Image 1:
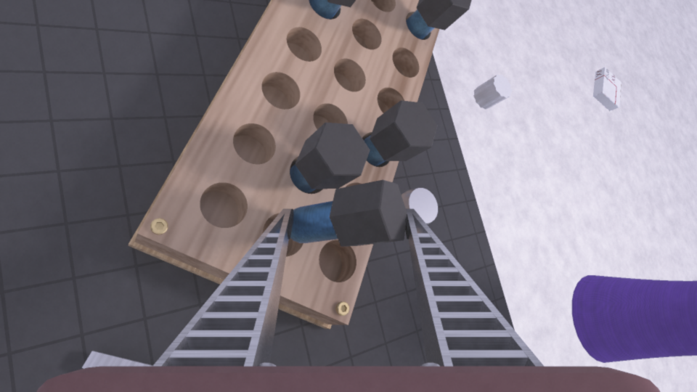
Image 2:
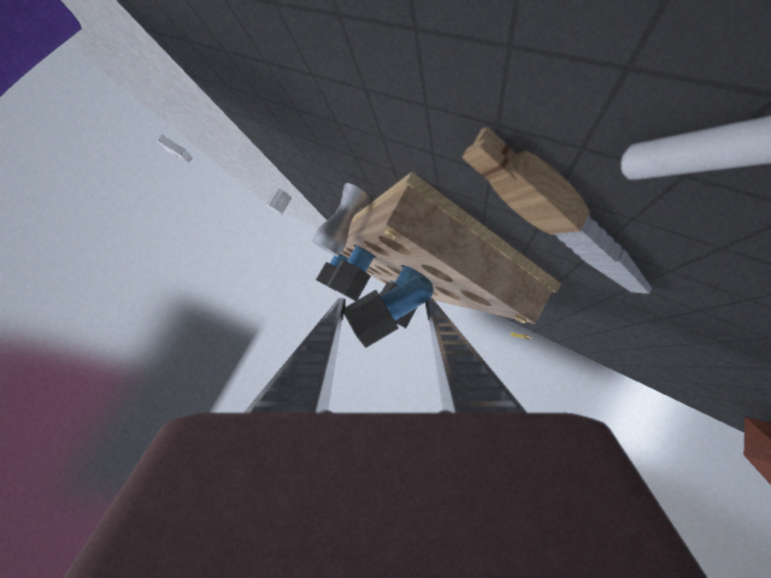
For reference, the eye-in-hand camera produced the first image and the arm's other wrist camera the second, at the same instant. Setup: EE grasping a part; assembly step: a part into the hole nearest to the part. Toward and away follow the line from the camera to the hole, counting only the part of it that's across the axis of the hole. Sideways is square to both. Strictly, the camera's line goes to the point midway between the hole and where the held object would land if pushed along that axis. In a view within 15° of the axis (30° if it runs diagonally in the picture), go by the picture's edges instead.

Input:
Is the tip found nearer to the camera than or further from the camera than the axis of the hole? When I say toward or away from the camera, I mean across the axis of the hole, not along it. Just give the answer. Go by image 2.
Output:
Further

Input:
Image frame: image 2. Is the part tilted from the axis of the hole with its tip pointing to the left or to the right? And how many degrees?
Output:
Right, 31°

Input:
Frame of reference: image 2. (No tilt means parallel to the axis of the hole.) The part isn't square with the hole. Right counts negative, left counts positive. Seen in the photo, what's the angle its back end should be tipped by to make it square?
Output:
-31°
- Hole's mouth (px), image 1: (284, 234)
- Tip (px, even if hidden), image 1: (289, 227)
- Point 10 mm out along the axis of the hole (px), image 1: (292, 230)
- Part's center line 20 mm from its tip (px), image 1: (328, 221)
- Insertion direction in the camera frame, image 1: [-0.48, 0.25, 0.84]
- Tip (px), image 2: (431, 282)
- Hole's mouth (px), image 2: (436, 273)
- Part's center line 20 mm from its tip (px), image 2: (400, 300)
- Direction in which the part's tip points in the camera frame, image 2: [0.86, -0.50, 0.03]
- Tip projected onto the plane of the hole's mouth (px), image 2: (436, 273)
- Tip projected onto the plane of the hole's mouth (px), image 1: (284, 229)

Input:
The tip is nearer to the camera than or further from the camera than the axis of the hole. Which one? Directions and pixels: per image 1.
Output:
Further
